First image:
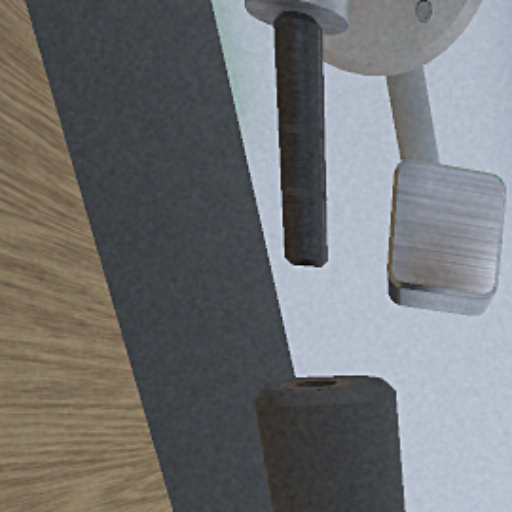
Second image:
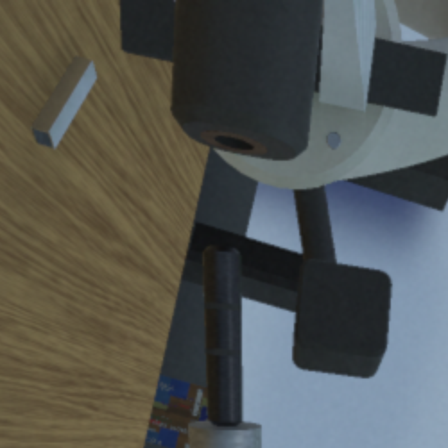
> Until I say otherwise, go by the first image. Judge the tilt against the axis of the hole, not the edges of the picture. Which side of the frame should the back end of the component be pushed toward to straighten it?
Left

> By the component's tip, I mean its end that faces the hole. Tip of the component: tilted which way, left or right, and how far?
6° to the left

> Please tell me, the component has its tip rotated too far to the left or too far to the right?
Too far to the left.

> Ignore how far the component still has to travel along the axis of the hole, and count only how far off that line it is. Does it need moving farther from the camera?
No.

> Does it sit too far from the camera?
Yes.

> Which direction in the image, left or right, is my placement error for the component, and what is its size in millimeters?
Right, 0.8 mm

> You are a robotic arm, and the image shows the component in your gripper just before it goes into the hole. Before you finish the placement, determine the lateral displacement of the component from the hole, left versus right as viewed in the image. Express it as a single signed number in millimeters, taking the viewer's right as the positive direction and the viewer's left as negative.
+0.8 mm
